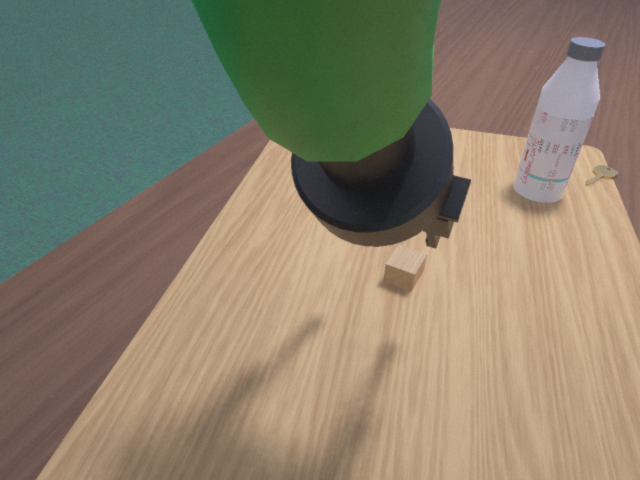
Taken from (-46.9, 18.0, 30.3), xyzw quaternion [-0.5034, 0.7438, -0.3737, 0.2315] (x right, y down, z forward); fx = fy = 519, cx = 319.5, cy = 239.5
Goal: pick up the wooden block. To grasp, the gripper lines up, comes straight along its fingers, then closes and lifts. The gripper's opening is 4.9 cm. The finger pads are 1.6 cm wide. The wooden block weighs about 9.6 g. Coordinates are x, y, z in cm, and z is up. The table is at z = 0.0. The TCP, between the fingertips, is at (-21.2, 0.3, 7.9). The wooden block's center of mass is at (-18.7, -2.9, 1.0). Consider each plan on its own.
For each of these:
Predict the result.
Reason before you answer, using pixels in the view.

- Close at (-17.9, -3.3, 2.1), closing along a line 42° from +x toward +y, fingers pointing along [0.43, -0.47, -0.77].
Open fingertips: (379, 243) and (433, 259)
Their height above the table: 2.1 cm
Way in: clear.
The fingers overlap it by 0.6 cm from their tips.
Width at the pads: 2.5 cm
Once gripped, the pads press on it head-on.
Weight: about 9.6 g
Center of mass: (405, 267)
The pads can hold that.
Answer: It's held firmly, and lifts cleanly.

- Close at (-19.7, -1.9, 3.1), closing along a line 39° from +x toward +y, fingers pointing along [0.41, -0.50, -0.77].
Open fingertips: (376, 248) and (432, 268)
Their height above the table: 3.1 cm
Way in: clear.
Between the pads: nothing. They close 0.8 cm short of it.
Answer: The fingers miss it, and close on air.

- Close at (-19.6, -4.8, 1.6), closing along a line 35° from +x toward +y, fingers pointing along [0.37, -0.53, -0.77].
Open fingertips: (405, 253) and (458, 274)
Their height above the table: 1.6 cm
Way in: a finger hits the wooden block at (399, 257).
Answer: A finger hits the wooden block on the way in.
